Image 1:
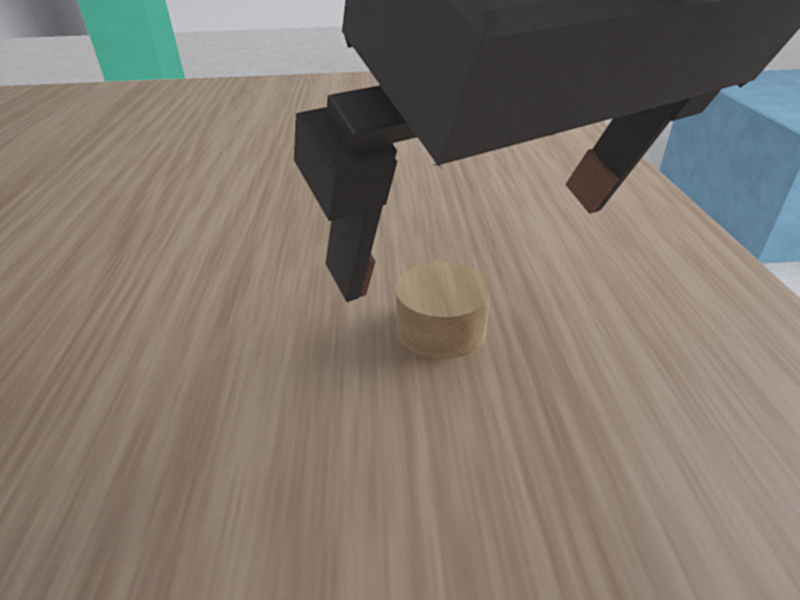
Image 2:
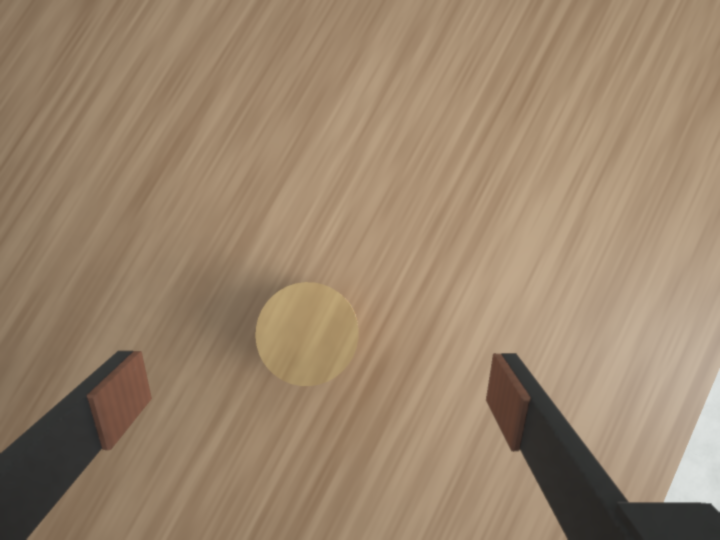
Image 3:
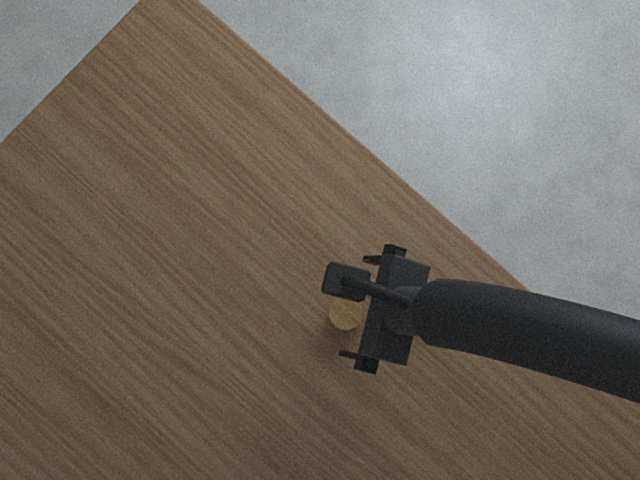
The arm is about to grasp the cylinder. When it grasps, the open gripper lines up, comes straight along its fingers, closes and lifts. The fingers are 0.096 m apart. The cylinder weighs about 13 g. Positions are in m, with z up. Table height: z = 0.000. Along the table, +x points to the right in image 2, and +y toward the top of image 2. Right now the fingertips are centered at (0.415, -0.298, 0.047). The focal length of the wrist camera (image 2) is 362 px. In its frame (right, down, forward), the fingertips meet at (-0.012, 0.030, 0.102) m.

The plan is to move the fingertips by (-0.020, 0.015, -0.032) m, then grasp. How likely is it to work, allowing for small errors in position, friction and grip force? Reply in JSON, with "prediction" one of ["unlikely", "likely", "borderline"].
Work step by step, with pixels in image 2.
Open fingertips: (146, 317) and (402, 319)
Their height above the table: 0.014 m
Way in: clear.
The fingers overlap it by 0.011 m from their tips.
Width at the pads: 0.035 m
Once gripped, the pads press on it head-on.
Weight: about 13 g
Center of mass: (310, 331)
The pads can hold that.
Answer: {"prediction": "likely"}
